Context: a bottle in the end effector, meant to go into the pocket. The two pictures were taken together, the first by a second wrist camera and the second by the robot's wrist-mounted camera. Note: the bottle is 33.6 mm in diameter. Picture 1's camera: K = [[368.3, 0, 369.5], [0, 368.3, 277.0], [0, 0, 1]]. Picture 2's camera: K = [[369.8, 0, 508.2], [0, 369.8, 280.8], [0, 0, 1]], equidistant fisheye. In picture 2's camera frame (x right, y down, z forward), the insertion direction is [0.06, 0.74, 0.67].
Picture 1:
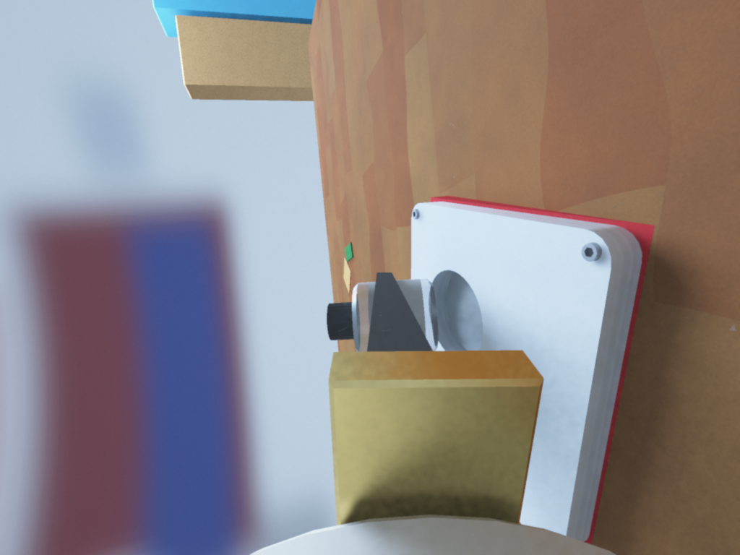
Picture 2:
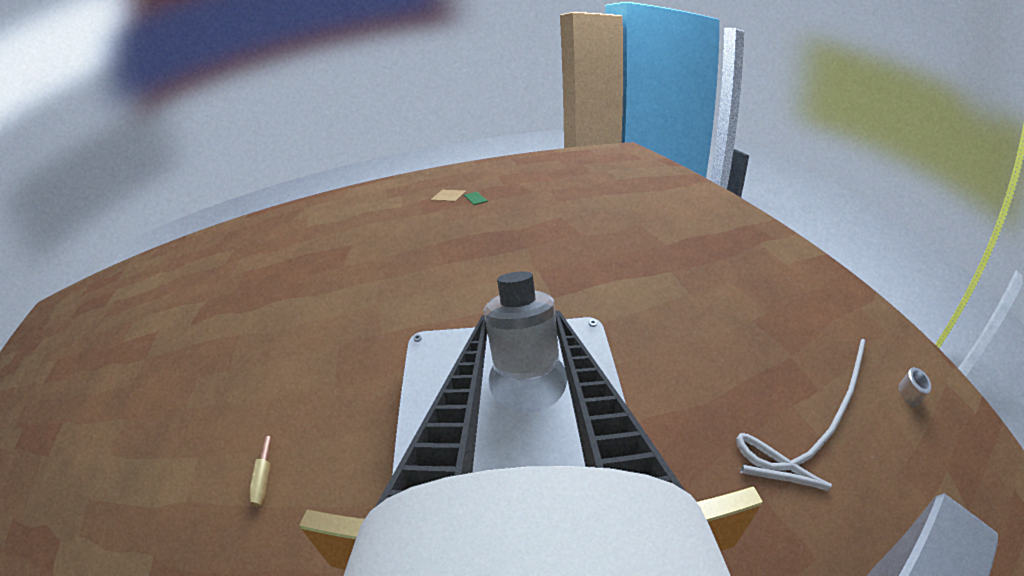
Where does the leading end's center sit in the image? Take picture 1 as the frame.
(433, 315)
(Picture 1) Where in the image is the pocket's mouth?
(452, 315)
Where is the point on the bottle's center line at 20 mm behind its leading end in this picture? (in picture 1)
(388, 318)
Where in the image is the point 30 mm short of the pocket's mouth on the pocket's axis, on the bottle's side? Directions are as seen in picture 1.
(391, 328)
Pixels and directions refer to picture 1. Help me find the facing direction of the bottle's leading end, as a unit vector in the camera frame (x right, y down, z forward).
[1.00, -0.07, -0.07]
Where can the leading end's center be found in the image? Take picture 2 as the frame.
(526, 364)
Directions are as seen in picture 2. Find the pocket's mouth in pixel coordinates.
(527, 378)
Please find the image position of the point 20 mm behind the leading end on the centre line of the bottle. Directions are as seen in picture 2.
(522, 329)
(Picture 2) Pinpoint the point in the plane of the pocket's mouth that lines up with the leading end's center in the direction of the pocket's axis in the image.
(527, 372)
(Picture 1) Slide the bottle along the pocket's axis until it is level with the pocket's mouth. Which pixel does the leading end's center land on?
(448, 312)
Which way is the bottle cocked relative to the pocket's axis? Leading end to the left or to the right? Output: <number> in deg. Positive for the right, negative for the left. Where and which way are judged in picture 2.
+5
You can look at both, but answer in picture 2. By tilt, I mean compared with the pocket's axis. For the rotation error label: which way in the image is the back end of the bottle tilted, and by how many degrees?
Left, 5°
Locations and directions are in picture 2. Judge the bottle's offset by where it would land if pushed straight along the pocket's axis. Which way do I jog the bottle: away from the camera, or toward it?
toward
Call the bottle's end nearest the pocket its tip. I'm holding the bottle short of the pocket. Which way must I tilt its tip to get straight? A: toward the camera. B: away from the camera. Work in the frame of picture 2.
B
